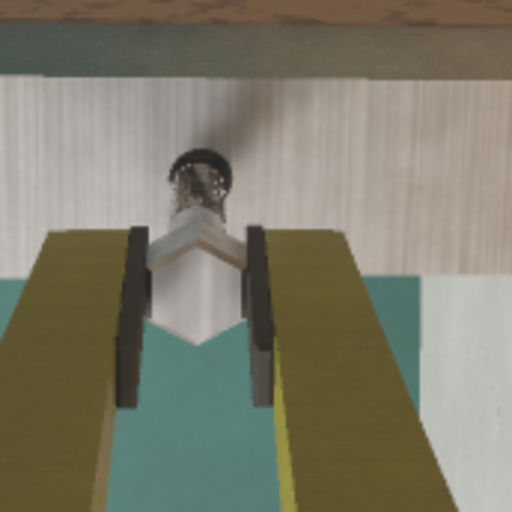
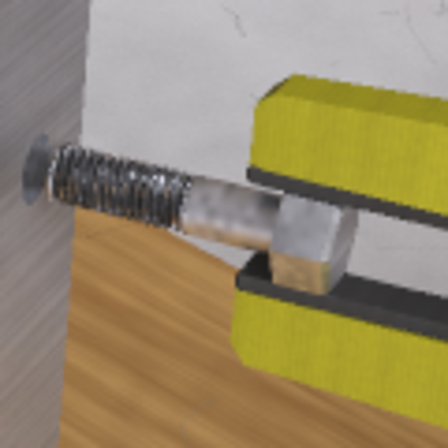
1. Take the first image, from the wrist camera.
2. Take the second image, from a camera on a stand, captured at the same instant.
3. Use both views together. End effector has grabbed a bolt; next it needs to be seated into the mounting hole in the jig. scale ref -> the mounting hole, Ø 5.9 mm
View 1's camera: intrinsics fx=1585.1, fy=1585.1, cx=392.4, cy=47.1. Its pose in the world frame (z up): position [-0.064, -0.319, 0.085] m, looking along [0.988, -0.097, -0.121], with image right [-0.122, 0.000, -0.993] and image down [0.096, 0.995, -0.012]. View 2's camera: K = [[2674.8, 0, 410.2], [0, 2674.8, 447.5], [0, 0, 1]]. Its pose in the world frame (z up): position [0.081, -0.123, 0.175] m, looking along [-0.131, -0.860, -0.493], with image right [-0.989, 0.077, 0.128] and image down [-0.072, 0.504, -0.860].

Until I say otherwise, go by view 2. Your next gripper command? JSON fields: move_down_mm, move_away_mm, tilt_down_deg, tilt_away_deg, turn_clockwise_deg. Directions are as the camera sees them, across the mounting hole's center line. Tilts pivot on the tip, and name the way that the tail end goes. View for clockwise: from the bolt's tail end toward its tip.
{"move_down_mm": 0.3, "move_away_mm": 0.3, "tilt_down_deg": 0, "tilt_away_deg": 0, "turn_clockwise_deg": 0}
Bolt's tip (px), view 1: (196, 187)
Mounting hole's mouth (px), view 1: (200, 178)
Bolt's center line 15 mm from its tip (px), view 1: (196, 250)
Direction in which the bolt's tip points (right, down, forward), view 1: [-0.12, -0.26, 0.96]
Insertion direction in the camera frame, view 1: [-0.11, -0.26, 0.96]
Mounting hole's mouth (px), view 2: (36, 169)
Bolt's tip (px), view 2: (58, 171)
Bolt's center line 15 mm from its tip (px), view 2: (235, 215)
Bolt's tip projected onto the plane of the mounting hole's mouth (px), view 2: (35, 166)
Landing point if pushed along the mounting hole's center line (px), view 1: (197, 180)

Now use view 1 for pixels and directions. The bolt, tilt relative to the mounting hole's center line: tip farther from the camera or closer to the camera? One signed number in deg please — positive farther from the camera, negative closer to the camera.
-0.1

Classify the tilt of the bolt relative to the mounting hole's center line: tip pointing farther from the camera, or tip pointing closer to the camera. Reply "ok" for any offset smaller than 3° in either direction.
ok
